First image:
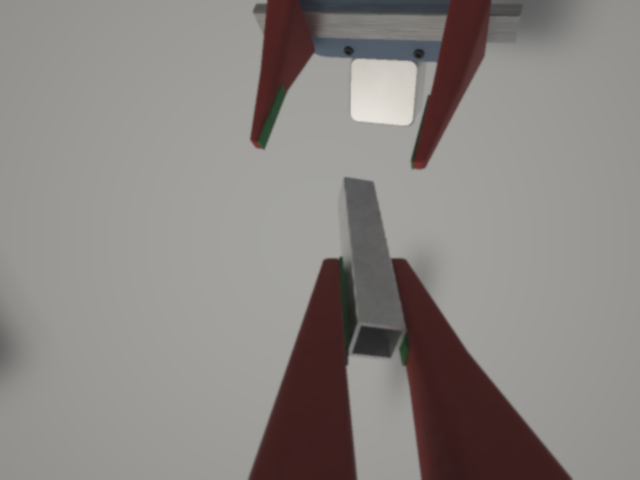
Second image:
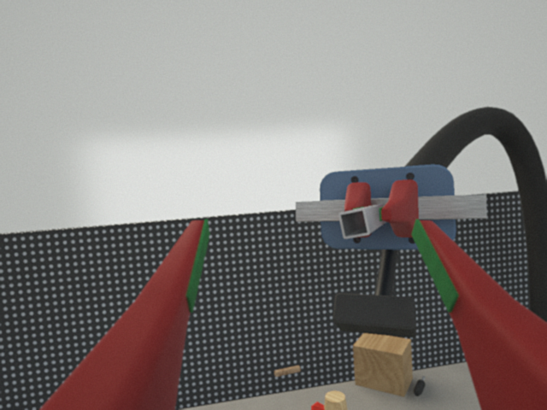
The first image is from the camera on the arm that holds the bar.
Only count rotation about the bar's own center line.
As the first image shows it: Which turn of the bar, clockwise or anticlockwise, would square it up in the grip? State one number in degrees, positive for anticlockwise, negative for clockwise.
10.1

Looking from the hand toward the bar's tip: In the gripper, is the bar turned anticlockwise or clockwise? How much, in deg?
Clockwise, 10.1°

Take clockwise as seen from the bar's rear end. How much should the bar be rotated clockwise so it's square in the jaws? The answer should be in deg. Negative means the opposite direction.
-10.1

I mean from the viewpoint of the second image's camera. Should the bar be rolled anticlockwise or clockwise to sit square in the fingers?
Clockwise
